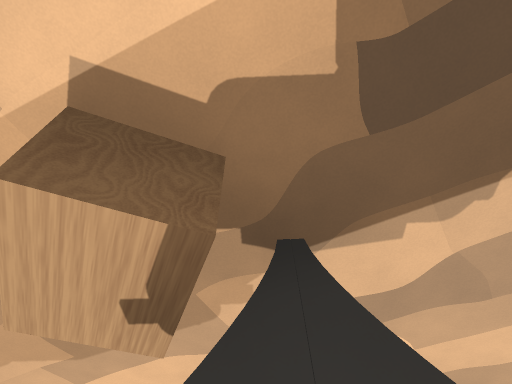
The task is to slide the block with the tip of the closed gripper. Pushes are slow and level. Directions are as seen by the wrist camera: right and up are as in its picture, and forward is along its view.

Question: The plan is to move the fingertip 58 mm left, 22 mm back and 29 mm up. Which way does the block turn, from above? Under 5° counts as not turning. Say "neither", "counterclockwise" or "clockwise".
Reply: counterclockwise
